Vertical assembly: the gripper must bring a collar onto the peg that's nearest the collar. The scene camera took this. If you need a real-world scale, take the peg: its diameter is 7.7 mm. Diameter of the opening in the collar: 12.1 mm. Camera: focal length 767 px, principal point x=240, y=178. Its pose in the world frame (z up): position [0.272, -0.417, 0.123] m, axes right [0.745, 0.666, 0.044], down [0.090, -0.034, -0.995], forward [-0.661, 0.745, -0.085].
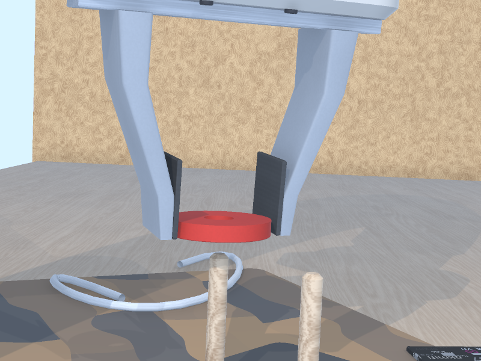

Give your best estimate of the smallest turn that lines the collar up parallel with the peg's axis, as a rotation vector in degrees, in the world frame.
[0, 0, 0]

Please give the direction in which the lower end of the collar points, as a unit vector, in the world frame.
[0.00, 0.01, -1.00]

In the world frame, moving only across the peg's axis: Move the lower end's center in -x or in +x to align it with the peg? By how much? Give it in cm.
+x, 0.14 cm
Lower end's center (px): x=218, y=233
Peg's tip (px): x=219, y=253
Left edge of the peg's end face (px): x=213, y=253
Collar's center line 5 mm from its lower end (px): x=218, y=221
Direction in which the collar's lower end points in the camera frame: [-0.04, 1.00, 0.09]
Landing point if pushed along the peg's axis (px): x=217, y=252
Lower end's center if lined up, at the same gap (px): x=220, y=234
